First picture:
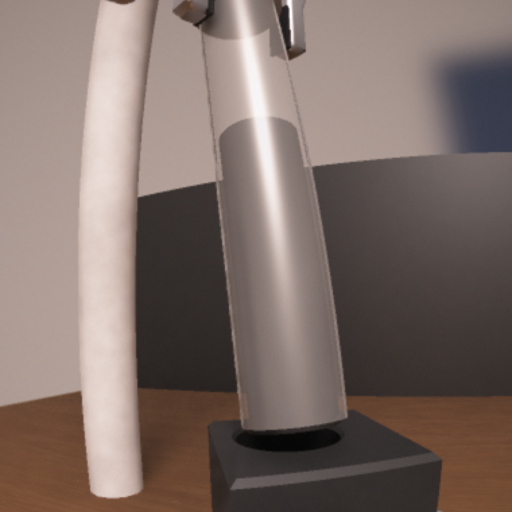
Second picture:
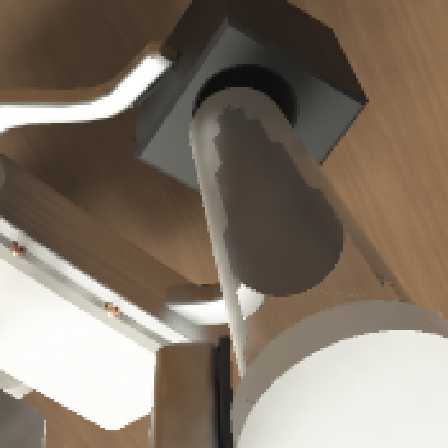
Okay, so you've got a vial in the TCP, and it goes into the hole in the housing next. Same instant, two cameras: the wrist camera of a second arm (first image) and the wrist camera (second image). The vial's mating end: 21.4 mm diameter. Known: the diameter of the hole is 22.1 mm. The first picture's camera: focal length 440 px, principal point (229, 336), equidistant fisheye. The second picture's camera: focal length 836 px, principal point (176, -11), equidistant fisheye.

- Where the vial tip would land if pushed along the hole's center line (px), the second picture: (237, 127)
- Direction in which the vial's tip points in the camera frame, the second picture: [-0.04, -0.09, 0.99]
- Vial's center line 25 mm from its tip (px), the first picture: (281, 304)
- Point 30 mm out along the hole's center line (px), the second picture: (254, 176)
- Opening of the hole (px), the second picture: (245, 113)
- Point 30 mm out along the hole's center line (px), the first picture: (284, 290)
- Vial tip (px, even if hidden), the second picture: (237, 132)
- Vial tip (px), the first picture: (295, 426)
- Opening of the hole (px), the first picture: (288, 434)
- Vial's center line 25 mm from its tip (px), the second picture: (251, 165)
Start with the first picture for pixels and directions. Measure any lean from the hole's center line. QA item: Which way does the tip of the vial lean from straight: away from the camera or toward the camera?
The tip leans 9° toward the camera.
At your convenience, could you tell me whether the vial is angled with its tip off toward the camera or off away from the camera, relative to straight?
Toward
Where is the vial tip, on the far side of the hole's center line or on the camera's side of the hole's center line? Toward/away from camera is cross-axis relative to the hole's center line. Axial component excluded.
Camera's side
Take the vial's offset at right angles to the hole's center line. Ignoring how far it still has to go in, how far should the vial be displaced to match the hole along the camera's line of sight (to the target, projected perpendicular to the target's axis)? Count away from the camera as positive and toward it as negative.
+3.8 mm
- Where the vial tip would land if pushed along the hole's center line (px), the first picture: (295, 439)
